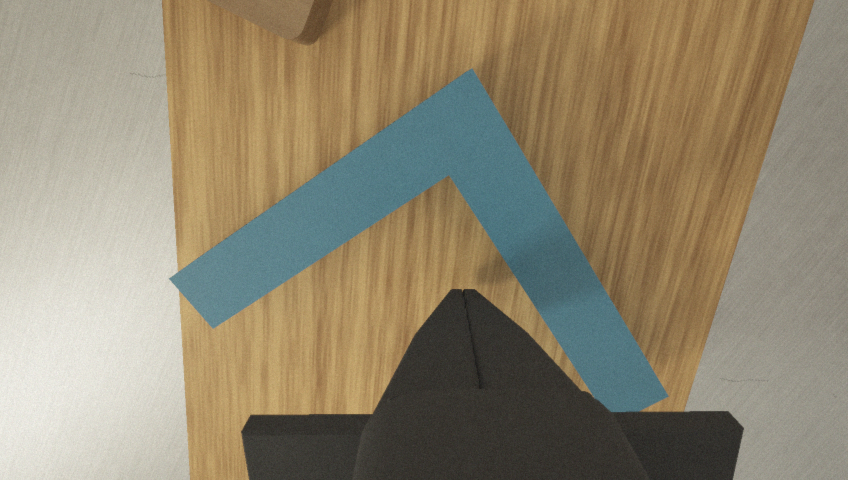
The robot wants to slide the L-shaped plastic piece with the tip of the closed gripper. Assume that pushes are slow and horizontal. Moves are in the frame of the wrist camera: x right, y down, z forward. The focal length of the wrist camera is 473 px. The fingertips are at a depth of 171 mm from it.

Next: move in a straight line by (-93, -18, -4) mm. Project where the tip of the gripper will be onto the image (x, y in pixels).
(198, 245)

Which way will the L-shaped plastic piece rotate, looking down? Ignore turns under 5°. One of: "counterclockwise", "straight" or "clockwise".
clockwise

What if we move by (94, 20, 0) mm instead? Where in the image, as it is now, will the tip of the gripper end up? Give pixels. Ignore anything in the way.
(723, 351)

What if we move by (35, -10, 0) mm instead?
(560, 266)

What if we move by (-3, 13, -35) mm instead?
(460, 354)

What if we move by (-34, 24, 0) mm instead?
(367, 362)

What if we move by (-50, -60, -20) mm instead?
(310, 113)
